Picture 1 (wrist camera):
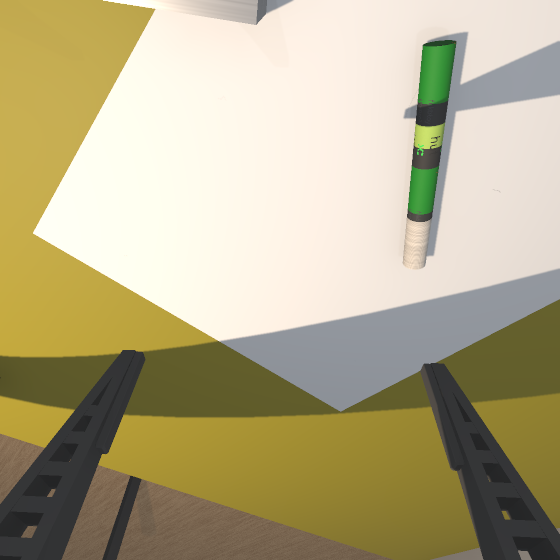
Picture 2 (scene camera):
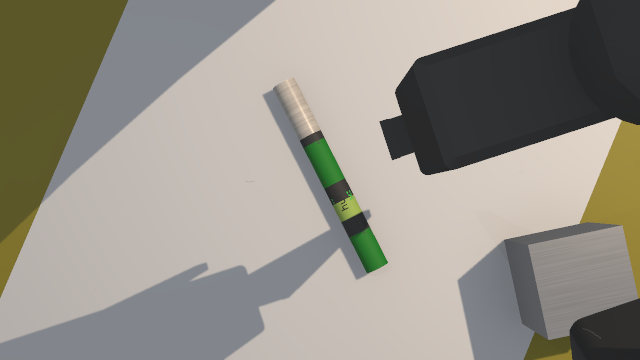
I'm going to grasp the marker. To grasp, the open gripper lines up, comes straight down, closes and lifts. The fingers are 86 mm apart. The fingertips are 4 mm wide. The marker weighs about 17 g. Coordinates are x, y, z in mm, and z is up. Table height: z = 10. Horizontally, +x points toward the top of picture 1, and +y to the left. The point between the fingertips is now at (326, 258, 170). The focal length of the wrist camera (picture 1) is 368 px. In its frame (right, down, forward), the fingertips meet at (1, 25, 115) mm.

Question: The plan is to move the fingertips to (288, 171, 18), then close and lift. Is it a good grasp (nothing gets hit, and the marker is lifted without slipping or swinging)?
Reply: Yes
